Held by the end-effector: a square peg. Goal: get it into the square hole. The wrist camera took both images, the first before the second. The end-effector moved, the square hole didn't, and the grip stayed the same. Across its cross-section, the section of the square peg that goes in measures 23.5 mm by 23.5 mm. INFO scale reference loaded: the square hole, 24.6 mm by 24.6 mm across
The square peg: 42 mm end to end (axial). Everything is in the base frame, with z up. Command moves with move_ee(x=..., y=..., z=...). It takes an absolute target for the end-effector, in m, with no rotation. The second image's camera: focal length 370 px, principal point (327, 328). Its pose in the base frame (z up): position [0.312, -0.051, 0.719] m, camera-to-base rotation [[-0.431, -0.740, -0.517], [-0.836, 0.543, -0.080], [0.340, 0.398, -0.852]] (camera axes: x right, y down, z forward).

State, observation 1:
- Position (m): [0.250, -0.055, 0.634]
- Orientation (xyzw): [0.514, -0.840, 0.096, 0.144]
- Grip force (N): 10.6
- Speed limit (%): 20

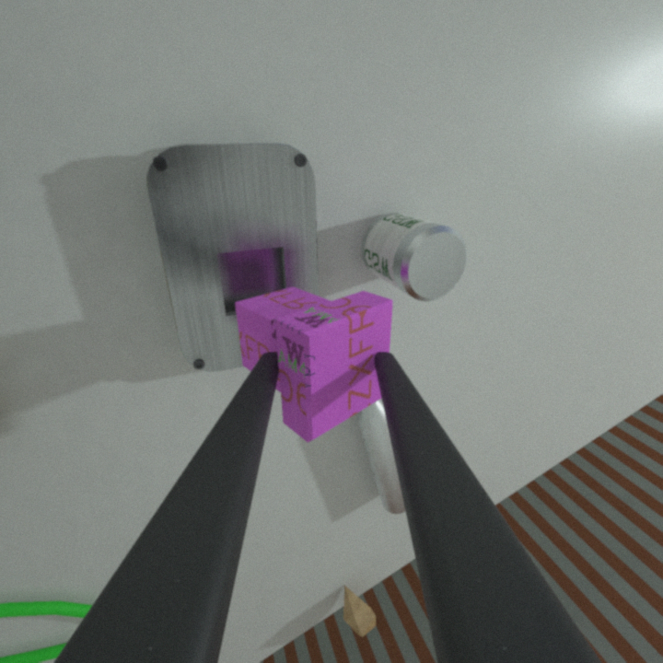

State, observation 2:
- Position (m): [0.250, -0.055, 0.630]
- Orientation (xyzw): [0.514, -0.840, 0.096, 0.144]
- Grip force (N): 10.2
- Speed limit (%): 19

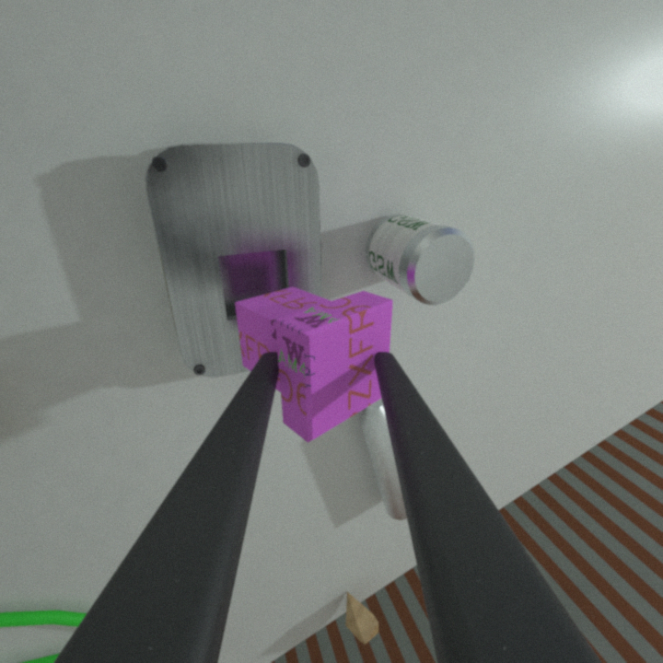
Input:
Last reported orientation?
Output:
[0.514, -0.840, 0.096, 0.144]
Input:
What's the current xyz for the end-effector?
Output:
[0.250, -0.055, 0.630]
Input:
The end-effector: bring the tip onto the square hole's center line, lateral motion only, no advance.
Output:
move_ee(x=0.260, y=-0.059, z=0.630)
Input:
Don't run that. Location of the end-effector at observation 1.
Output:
[0.250, -0.055, 0.634]
